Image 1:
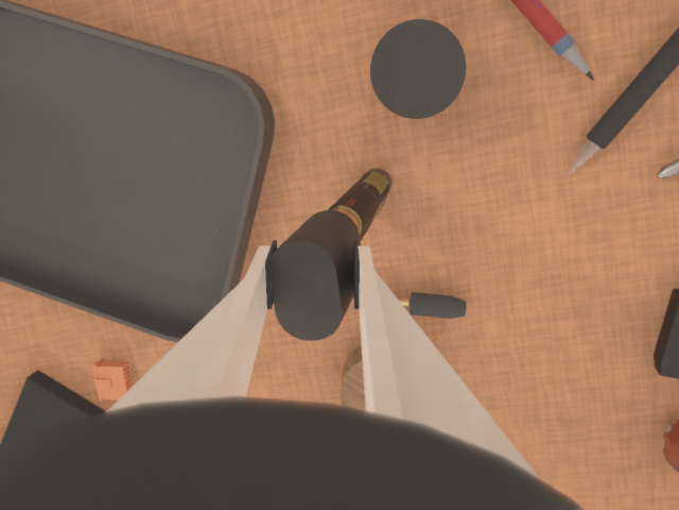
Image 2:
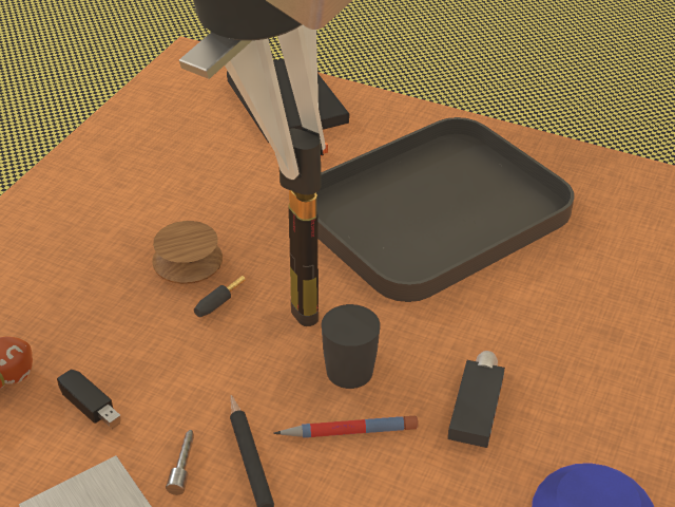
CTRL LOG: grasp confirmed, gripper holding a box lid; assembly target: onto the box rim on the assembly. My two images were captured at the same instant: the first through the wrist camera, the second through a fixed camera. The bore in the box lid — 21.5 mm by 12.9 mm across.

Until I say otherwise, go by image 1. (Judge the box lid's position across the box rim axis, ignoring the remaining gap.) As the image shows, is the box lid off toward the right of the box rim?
Yes
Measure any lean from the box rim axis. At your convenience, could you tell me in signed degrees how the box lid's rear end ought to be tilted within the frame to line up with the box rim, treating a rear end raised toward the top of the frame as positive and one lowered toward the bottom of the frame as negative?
+2°
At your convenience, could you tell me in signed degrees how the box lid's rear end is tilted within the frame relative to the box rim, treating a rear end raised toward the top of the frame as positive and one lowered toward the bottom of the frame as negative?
-2°
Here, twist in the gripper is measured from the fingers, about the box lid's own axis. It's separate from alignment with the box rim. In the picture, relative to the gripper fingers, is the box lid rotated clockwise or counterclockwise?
It's rotated counterclockwise.
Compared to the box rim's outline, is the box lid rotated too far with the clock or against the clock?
against
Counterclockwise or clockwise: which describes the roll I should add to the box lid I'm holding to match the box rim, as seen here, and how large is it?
Clockwise, 30°.
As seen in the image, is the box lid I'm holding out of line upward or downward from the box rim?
upward
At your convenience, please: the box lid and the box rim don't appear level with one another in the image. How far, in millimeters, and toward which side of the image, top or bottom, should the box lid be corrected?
Toward the bottom, 1.3 mm
